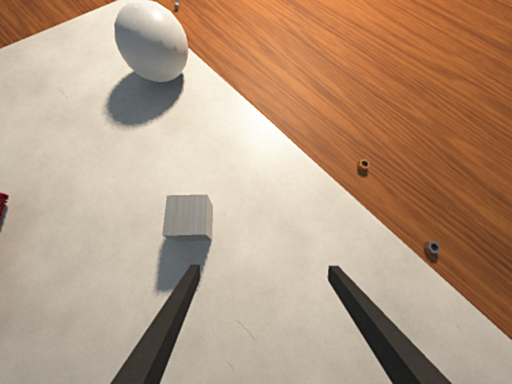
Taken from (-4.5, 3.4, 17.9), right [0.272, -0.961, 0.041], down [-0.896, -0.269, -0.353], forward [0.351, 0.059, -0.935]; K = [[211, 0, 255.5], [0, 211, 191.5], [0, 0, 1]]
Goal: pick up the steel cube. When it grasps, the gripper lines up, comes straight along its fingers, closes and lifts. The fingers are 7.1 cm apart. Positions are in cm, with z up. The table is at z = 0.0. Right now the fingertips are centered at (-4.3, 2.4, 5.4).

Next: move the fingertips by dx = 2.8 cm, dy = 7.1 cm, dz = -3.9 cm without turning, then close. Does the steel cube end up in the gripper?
Yes

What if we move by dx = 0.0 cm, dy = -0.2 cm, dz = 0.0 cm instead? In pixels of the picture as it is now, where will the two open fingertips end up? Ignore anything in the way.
(203, 272) and (331, 273)

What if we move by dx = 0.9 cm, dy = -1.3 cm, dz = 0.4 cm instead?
(228, 261) and (357, 261)

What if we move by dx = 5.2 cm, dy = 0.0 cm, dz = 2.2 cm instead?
(226, 172) and (356, 175)

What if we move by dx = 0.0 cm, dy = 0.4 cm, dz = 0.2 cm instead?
(191, 269) and (321, 269)

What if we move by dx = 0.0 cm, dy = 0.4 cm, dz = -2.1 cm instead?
(201, 269) and (310, 270)

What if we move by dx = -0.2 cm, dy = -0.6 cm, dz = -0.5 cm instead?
(209, 278) and (334, 278)

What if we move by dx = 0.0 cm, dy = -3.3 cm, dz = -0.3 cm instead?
(258, 288) and (383, 289)
